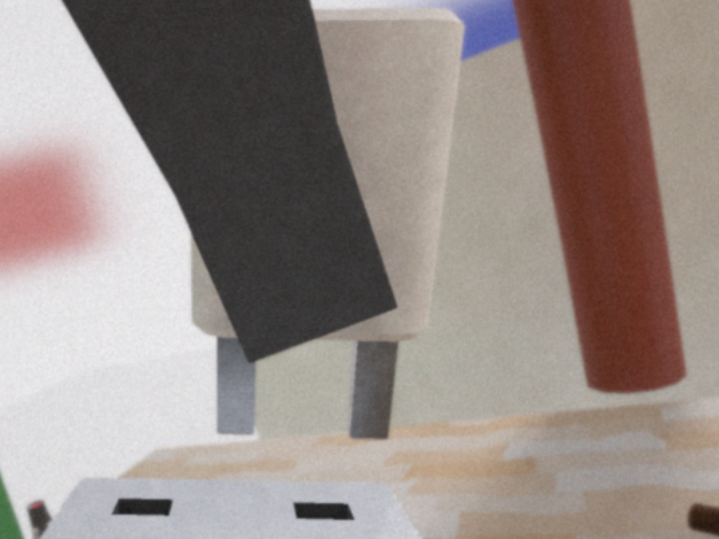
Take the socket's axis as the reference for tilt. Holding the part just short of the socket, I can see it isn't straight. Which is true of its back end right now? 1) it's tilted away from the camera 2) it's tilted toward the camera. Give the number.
2
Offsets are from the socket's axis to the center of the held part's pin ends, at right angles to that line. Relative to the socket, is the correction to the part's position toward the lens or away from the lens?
Toward the lens
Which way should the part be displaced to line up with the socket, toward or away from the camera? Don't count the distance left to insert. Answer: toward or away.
toward
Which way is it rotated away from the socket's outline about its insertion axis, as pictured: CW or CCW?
CW
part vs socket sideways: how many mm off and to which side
9 mm, right
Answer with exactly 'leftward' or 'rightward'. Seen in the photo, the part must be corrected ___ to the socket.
leftward
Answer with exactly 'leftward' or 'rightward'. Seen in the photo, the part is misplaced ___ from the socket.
rightward
